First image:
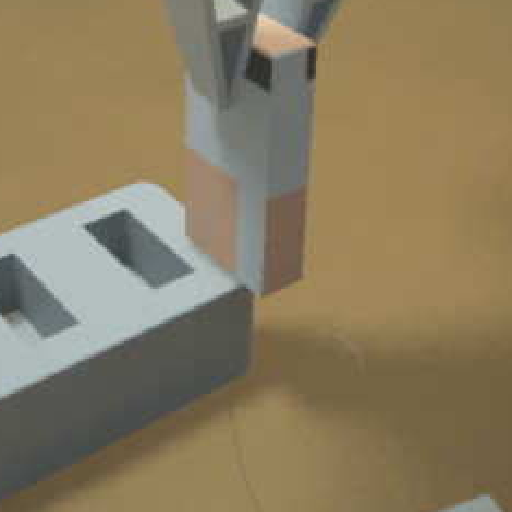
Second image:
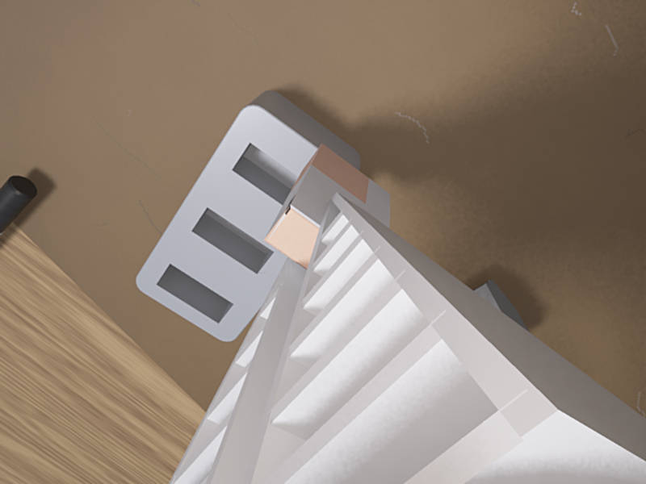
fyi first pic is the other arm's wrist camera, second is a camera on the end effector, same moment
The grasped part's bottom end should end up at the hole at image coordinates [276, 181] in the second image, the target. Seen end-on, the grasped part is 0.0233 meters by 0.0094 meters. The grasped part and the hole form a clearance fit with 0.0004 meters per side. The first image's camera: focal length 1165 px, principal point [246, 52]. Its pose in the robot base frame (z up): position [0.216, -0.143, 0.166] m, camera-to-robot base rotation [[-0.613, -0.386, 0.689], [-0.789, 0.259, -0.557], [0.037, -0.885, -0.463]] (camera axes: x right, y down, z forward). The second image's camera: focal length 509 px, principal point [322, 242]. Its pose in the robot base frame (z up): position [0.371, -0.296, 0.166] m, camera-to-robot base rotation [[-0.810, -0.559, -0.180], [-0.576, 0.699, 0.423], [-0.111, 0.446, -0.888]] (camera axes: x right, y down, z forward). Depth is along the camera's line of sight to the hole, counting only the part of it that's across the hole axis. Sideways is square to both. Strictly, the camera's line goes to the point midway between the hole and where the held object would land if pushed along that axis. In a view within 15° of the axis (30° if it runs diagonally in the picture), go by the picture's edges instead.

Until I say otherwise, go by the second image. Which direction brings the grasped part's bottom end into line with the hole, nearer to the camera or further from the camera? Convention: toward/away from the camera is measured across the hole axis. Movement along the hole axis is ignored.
further

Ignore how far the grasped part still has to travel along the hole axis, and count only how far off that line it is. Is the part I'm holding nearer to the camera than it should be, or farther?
It's nearer than it should be.

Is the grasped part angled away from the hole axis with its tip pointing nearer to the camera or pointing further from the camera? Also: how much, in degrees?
1.2 deg further
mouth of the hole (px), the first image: [137, 247]
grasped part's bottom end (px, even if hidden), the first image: [241, 259]
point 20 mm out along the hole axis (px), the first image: [136, 157]
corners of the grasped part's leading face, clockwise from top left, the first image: [188, 238], [223, 223], [297, 281], [261, 298]
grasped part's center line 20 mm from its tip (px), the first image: [245, 166]
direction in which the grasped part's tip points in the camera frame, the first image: [-0.03, 0.90, 0.44]
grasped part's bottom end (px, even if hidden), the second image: [346, 181]
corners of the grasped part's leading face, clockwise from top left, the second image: [322, 145], [387, 193], [369, 215], [305, 169]
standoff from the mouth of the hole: 1.5 mm
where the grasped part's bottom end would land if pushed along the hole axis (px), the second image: [346, 179]
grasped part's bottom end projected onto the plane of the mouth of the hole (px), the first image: [241, 266]

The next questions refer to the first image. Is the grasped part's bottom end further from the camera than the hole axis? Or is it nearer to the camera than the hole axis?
nearer

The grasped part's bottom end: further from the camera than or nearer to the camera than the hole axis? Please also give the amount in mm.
5.2 mm nearer
